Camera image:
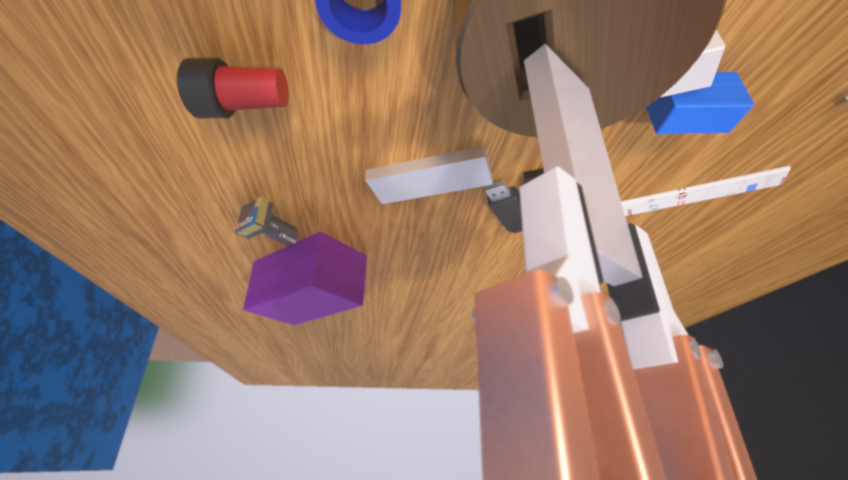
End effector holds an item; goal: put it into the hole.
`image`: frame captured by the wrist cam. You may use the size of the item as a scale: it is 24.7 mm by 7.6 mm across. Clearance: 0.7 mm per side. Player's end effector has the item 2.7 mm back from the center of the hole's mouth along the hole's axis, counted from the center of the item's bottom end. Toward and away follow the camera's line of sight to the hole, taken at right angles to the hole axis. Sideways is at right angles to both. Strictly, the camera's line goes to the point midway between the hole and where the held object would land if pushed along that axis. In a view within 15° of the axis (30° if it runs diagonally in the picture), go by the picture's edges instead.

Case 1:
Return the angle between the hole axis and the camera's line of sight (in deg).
39°
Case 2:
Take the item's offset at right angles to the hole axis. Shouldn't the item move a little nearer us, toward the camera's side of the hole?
Yes
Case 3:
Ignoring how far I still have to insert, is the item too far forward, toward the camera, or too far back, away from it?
It's too far back.
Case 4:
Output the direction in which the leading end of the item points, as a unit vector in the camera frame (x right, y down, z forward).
[0.00, -0.88, 0.48]
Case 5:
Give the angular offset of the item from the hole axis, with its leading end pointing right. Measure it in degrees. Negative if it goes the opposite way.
0
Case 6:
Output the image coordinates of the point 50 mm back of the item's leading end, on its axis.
[588, 206]
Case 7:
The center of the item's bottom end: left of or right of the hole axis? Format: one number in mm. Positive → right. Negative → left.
6
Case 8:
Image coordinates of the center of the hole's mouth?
[533, 60]
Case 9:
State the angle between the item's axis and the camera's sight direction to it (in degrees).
42°
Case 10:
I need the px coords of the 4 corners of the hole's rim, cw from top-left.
[513, 27], [545, 17], [551, 88], [524, 95]
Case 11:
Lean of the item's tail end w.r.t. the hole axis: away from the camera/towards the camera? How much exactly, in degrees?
0°
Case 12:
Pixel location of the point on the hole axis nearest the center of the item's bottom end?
[535, 65]
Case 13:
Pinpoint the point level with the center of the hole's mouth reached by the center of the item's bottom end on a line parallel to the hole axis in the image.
[556, 68]
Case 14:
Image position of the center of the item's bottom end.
[557, 74]
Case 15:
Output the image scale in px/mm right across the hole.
3.4
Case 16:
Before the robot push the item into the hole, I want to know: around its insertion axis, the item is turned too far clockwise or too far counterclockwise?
Too far counterclockwise
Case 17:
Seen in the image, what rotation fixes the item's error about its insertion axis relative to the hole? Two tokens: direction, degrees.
clockwise 30
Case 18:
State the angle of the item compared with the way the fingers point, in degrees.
0°
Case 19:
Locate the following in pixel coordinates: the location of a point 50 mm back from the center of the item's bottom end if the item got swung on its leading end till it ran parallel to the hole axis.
[588, 206]
